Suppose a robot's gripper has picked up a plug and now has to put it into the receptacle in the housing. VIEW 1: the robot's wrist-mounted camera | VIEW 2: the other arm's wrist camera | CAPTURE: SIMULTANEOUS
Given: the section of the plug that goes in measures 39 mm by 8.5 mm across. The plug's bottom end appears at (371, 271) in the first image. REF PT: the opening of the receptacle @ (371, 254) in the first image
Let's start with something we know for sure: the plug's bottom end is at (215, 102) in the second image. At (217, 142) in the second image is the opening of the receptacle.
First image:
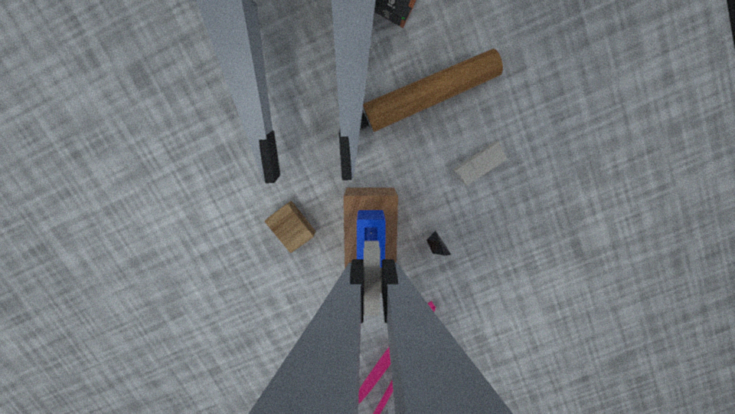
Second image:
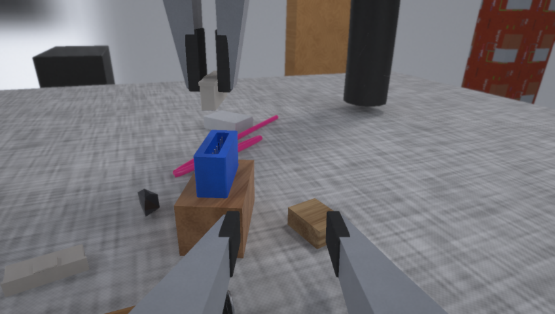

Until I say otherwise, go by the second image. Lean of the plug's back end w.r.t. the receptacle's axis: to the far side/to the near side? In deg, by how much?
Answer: 0°

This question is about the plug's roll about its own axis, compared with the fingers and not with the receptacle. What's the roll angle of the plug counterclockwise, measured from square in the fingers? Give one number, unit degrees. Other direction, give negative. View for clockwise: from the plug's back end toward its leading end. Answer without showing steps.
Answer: 0
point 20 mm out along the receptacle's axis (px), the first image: (371, 266)
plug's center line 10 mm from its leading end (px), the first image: (371, 278)
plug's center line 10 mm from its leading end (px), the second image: (214, 86)
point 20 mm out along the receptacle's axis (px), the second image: (216, 113)
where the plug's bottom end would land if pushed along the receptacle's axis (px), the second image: (217, 142)
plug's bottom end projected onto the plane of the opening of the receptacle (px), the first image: (371, 254)

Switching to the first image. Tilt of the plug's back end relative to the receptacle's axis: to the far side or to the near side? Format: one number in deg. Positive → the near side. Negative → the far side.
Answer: 0
